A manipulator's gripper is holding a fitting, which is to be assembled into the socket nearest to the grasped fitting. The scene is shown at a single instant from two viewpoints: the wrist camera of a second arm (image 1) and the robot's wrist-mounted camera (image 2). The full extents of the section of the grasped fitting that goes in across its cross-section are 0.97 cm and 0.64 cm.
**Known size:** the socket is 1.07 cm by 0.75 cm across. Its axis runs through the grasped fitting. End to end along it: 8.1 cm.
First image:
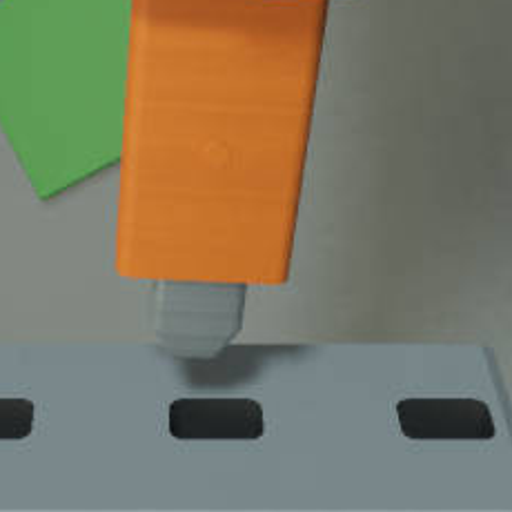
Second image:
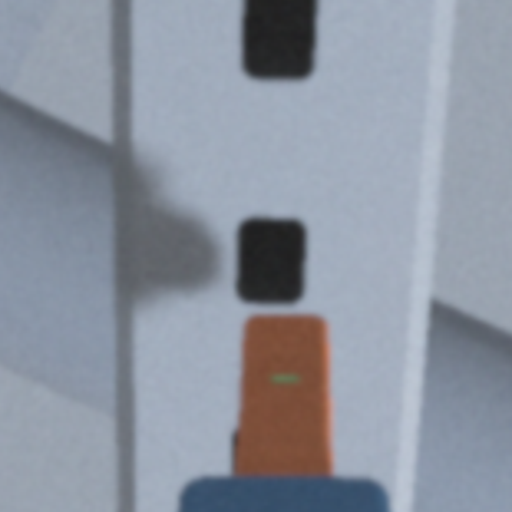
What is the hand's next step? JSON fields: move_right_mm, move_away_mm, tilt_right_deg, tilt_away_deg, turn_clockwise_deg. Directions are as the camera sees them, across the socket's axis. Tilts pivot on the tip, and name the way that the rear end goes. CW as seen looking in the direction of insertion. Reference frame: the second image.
{"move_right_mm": -1.4, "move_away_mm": -3.0, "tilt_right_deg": 1, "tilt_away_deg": 4, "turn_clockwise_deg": 2}
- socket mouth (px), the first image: [216, 418]
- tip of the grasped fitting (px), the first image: [191, 347]
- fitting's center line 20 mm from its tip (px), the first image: [209, 185]
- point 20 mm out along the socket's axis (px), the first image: [220, 271]
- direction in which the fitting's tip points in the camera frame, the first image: [-0.08, 0.82, 0.57]
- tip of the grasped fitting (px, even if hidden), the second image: [285, 341]
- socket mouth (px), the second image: [271, 261]
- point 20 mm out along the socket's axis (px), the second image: [272, 363]
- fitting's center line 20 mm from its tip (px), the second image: [284, 440]
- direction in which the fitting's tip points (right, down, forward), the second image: [-0.02, -0.50, 0.86]
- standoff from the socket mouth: 11 mm
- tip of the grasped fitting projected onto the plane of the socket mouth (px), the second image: [284, 286]
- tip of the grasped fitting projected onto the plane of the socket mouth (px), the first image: [190, 427]
